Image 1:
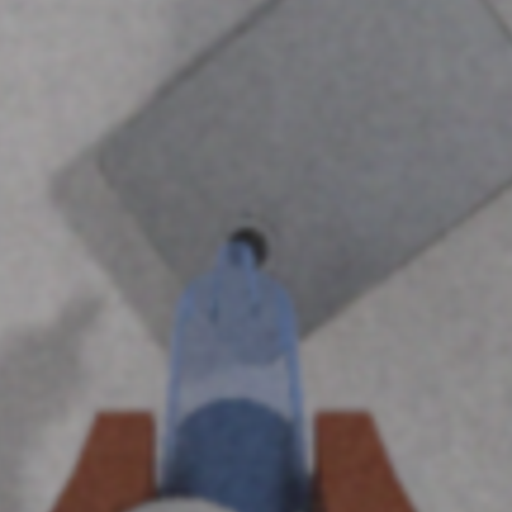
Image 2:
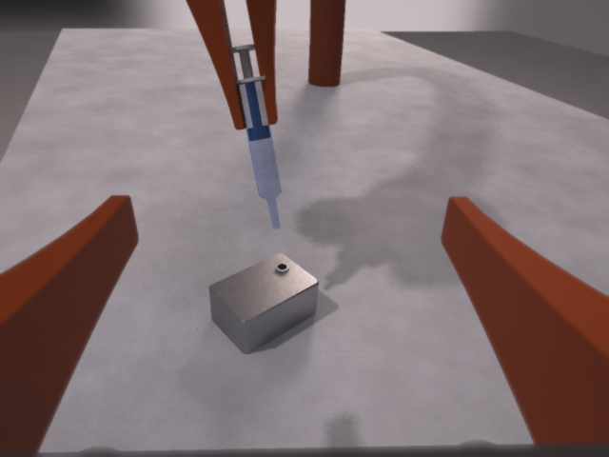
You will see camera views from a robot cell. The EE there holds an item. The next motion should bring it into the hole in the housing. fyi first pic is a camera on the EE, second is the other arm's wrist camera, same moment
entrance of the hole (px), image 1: (247, 249)
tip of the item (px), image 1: (234, 258)
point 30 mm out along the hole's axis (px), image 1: (197, 262)
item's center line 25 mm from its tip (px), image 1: (234, 345)
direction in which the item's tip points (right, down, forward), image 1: [-0.03, -0.50, 0.87]
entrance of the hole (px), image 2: (282, 266)
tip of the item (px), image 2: (276, 227)
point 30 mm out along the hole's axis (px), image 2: (283, 224)
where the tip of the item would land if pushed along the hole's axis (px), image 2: (275, 267)
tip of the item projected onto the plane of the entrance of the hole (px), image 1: (276, 246)

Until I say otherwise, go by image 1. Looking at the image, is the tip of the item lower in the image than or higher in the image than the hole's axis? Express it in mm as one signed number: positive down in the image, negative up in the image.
-0.4

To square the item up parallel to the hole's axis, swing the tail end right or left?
left

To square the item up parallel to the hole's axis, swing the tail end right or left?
left

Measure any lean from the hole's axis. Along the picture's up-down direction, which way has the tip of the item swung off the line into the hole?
Upward

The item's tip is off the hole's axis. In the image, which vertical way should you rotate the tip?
Down

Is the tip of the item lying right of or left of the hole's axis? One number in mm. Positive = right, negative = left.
+3.8

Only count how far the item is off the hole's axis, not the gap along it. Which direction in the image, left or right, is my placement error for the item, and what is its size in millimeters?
Right, 3.8 mm
